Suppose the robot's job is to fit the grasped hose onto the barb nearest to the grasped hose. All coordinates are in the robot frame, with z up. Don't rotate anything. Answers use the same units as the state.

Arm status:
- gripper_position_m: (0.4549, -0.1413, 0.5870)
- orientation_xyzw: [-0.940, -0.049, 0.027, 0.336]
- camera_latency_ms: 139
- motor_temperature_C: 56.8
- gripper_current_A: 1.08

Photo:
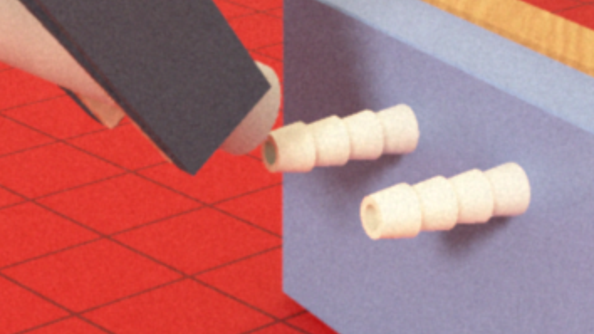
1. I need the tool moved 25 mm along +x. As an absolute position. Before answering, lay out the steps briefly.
Now at (0.4549, -0.1413, 0.5870)
Move by (0.0250, 0.0000, 0.0000)
x: 0.4549 + 0.0250 = 0.4799
y: -0.1413 + 0.0000 = -0.1413
z: 0.5870 + 0.0000 = 0.5870
=> (0.4799, -0.1413, 0.5870)
